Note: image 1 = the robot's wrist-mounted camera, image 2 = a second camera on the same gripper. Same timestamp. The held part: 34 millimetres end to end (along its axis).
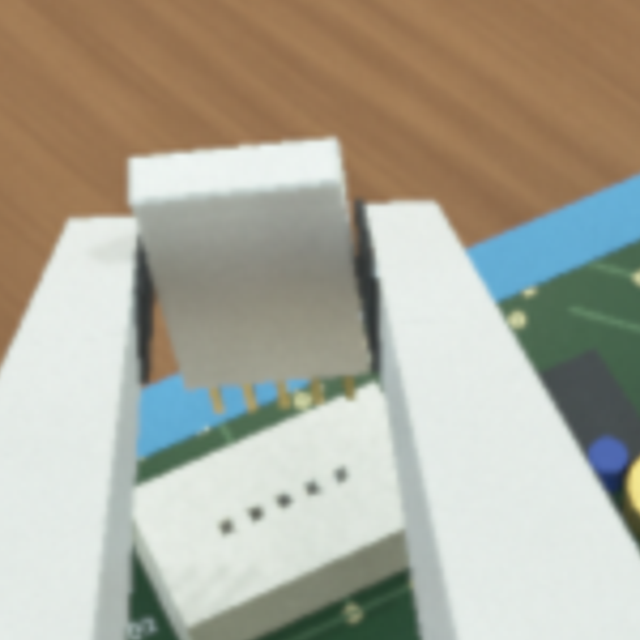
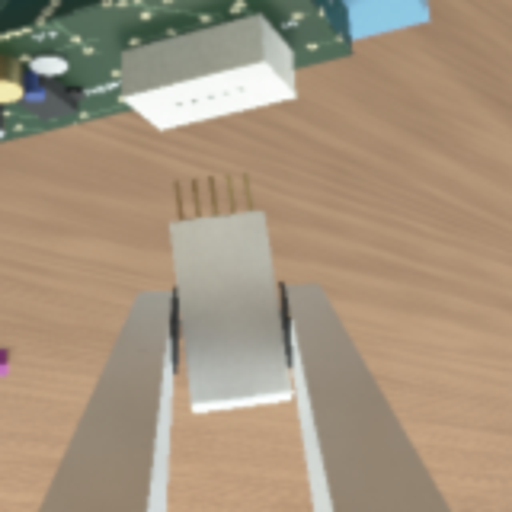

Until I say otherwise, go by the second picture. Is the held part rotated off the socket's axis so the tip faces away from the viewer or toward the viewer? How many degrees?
2° away
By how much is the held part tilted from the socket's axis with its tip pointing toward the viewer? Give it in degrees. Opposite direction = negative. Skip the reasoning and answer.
-2
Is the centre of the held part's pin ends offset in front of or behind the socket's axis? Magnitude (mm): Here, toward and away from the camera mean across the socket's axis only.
2.2 mm behind
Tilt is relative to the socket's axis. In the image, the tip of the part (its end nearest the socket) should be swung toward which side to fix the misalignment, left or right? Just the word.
right
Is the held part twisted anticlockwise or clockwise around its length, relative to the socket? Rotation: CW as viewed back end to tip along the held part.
clockwise
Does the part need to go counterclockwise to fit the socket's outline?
Yes
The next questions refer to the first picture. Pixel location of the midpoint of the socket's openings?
(284, 500)
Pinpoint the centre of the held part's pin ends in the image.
(285, 403)
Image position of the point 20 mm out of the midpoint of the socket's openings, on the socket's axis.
(277, 377)
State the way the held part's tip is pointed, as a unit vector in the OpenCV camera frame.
[0.10, 0.58, 0.81]
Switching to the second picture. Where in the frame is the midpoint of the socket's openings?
(209, 97)
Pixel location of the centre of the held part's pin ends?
(210, 177)
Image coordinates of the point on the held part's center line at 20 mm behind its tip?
(228, 305)
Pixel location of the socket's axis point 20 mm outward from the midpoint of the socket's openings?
(216, 222)
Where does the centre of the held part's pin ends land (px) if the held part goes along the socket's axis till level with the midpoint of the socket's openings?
(206, 104)
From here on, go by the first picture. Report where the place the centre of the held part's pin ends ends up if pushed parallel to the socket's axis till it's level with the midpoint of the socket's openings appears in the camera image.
(289, 475)
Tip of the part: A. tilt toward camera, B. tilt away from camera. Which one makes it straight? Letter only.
A
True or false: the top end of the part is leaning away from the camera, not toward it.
False
